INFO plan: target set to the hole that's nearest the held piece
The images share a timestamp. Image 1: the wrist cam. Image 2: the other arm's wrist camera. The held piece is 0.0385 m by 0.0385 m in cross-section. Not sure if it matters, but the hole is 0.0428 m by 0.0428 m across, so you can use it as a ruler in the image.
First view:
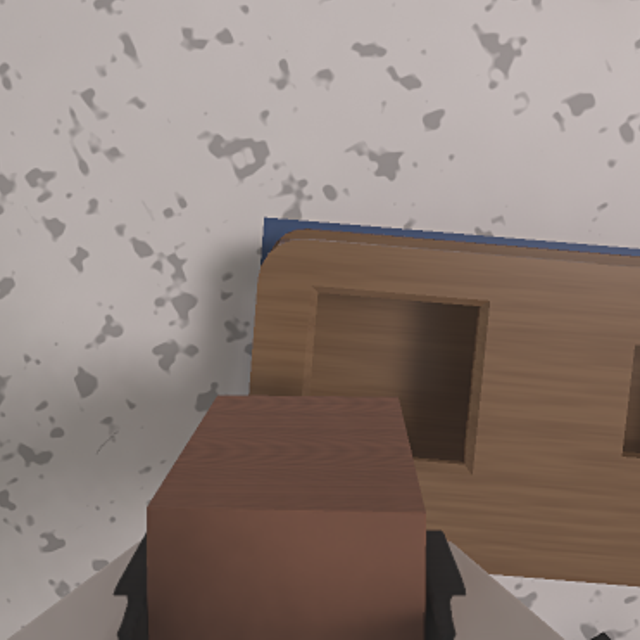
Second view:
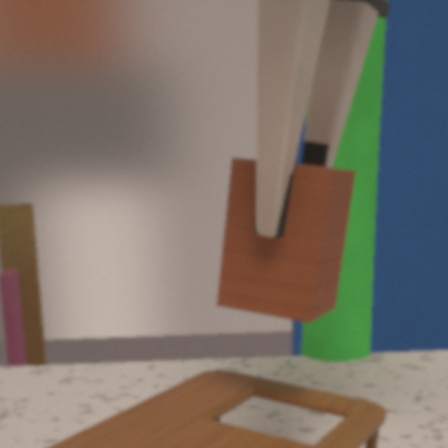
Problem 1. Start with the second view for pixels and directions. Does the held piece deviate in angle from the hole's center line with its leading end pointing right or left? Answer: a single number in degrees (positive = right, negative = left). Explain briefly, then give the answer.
Leading end at (277, 307)
50 mm back along its center line: (293, 181)
If it were straight, that would be at (289, 181)
The difference has a component of 4.4 px right
At about 2.57 px/mm, that's 4.4 / 2.57 = 1.7 mm
Its rear end leans asin(1.7 / 50) = 2° that way, so its leading end points left
Final answer: -2

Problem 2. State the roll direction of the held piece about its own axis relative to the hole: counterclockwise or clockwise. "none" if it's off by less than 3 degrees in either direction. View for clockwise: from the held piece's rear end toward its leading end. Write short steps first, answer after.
Across its leading end, its midline runs from (234, 299) to (323, 315)
Matched to the hole, that would run from (235, 298) to (321, 315)
So it's rolled about 5° counterclockwise
Final answer: counterclockwise

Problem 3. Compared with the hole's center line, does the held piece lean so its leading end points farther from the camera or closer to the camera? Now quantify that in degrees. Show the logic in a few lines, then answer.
If it were straight, the held piece would be seen about 78° from end-on
It's seen about 79° from end-on
Its rear end leans 79 - 78 = 1° farther from the camera, so its leading end points closer to the camera
Final answer: closer, 1 degree

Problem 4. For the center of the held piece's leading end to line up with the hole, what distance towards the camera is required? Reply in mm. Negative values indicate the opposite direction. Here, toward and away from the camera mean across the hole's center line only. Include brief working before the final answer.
The second view: leading end at (277, 307), hole at (280, 412)
The first view: leading end at (307, 484), hole at (392, 381)
Let g be the gap along the axis, d the offset away from the second view's camera, and s the offset to the right in the second view
s ≈ -5.0 mm
In the second view it looks 42.9 mm out along the axis: 0.94 g + 0.34 d = 42.9
In the first view it looks -24.1 mm across the axis (right is positive): -1.0 d + 0.02 s = -24.1
Solving: g = 37.0 mm, d = 24.0 mm
Final answer: 24.0

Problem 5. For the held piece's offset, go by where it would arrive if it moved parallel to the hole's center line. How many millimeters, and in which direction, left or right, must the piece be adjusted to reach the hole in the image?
5.0 mm, right

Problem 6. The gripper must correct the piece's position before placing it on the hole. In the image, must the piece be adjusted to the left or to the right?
To the right
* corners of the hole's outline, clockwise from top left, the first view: (317, 293), (481, 307), (465, 467), (304, 453)
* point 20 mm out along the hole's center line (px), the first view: (400, 405)
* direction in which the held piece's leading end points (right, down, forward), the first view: [0.04, -0.05, 1.00]
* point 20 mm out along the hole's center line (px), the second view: (285, 364)
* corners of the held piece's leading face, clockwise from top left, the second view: (216, 305), (250, 293), (335, 308), (309, 323)
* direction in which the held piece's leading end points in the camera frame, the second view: [-0.11, 0.95, 0.29]
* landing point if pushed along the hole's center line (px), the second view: (269, 392)
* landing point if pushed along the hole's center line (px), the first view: (310, 425)
